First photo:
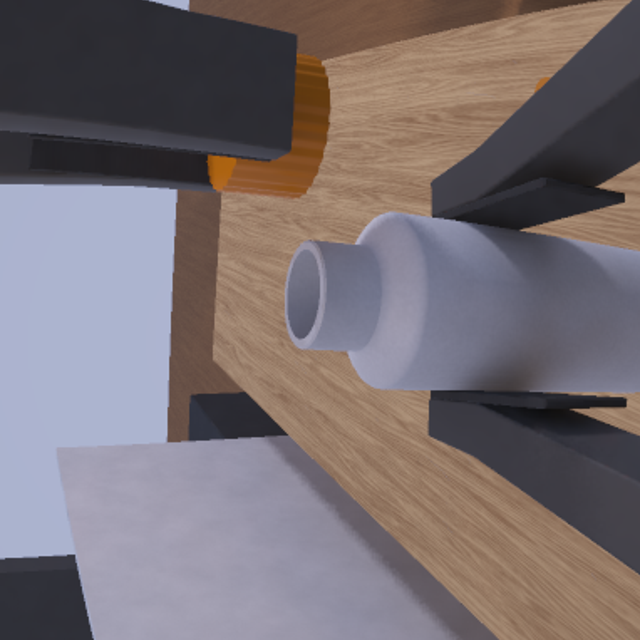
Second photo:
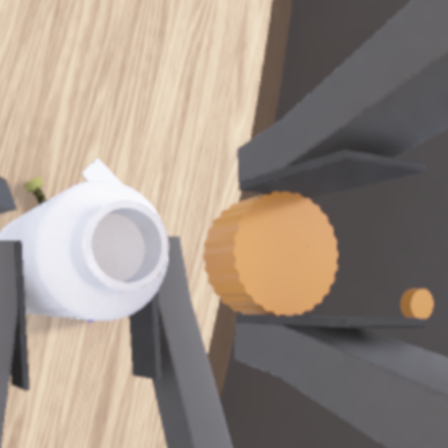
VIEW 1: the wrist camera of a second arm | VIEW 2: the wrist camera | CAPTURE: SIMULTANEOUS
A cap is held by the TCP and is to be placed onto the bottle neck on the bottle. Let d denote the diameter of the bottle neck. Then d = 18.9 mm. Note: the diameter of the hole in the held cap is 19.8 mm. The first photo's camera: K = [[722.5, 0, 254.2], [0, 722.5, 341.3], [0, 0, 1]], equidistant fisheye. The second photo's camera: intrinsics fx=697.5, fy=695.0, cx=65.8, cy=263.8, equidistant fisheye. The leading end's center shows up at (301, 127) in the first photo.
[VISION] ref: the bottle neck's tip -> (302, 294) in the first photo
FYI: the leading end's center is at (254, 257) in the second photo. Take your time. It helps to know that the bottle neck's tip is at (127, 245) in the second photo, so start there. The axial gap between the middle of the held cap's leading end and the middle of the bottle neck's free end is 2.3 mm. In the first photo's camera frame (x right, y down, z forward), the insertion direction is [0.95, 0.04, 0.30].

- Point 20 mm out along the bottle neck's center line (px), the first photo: (188, 286)
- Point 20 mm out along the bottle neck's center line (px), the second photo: (165, 236)
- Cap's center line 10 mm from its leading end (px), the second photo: (278, 254)
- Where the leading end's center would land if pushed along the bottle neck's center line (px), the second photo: (249, 258)
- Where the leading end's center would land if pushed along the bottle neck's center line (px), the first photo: (314, 129)
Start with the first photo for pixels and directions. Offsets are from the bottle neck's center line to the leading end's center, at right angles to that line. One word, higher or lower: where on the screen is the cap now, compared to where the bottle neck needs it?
higher
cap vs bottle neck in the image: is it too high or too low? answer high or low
high
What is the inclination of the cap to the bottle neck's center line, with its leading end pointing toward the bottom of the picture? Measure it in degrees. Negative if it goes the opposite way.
-0.6
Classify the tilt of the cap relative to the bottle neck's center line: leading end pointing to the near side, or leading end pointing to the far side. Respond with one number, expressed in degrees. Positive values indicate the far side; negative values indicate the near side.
-0.2
